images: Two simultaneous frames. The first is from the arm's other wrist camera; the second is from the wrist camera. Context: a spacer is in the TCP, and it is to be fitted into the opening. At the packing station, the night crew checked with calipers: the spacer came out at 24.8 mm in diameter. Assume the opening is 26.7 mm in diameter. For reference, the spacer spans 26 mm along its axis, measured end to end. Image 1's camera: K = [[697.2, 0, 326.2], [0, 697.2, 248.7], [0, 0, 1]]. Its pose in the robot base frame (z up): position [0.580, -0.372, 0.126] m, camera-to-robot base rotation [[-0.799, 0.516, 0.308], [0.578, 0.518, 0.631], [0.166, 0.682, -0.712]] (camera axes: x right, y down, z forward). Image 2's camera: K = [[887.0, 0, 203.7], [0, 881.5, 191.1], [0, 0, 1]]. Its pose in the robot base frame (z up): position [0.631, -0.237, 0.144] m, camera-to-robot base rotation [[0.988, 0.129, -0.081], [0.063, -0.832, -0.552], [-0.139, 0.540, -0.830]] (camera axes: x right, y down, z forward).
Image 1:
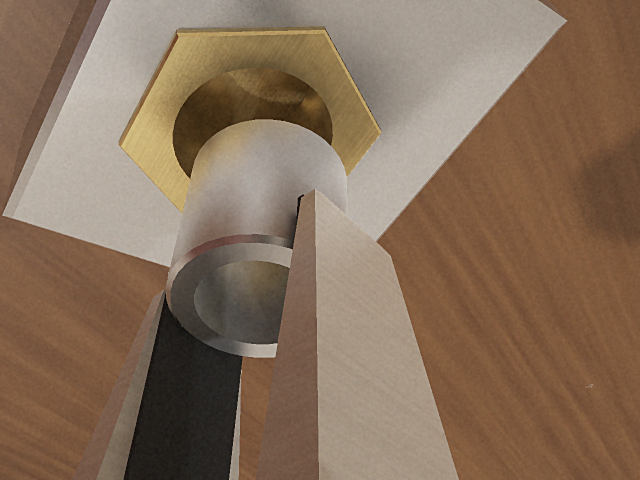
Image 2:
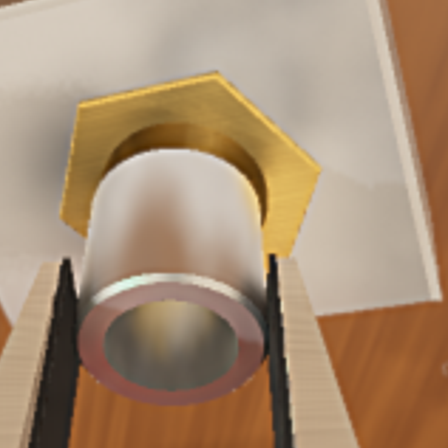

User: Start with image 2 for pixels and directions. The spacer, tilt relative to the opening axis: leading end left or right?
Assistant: left

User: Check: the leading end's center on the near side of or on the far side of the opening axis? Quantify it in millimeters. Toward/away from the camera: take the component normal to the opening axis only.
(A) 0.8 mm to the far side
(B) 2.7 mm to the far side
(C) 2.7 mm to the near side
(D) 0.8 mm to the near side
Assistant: C

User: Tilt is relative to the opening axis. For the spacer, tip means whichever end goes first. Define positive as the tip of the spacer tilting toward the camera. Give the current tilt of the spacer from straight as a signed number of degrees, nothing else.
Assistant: 4
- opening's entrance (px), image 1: (254, 140)
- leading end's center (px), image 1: (269, 184)
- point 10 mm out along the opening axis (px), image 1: (260, 176)
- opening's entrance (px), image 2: (184, 196)
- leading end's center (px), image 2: (176, 216)
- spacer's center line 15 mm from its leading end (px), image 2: (173, 288)
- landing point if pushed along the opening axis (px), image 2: (186, 182)
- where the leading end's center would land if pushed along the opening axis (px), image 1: (263, 150)
